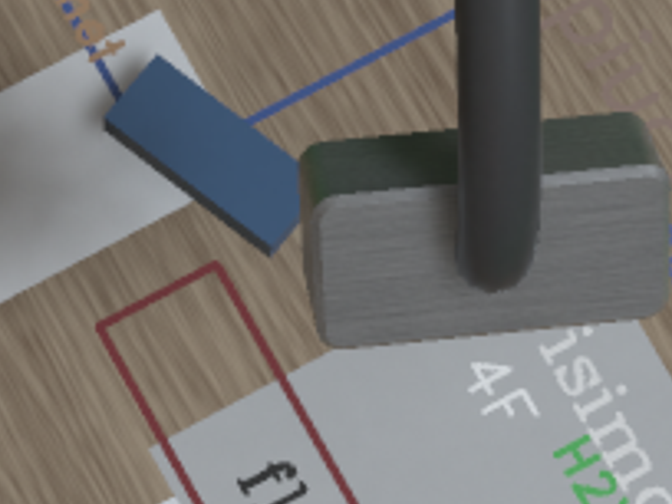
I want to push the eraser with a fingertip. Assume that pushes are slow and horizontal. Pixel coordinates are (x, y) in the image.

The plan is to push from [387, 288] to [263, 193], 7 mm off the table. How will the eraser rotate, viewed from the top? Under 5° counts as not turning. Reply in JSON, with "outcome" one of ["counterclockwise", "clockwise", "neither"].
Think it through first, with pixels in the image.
In the image, it goes mostly left.
The center of mass is at [213, 156].
The push's line passes through the center of mass.
Pushing left, through the center of mass, slides it with almost no turn.
Answer: {"outcome": "neither"}
